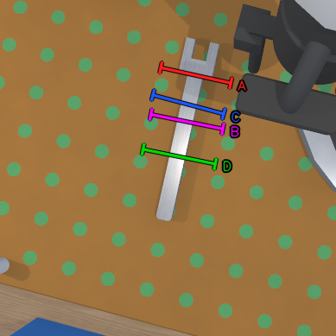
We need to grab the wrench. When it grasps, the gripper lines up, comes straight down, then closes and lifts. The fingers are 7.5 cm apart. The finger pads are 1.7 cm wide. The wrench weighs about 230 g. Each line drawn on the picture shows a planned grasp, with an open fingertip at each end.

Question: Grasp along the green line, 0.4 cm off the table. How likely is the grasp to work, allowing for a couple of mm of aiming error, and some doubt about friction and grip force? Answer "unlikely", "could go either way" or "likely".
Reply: likely
